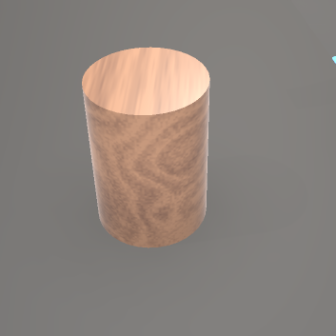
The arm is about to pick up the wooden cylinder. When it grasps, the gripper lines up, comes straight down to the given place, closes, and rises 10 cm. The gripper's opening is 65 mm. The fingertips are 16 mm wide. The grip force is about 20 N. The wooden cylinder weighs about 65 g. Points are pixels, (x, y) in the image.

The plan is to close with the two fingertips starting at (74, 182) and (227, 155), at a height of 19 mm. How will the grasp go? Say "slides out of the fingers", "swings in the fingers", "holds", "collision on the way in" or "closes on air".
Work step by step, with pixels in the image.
Way in: clear.
The fingers overlap it by 46 mm from their tips.
Width at the pads: 45 mm
Once gripped, the pads press on it head-on.
Weight: about 65 g
Center of mass: (149, 147), 3 mm horizontally from the middle of where it's gripped
The pads can hold that.
Answer: holds
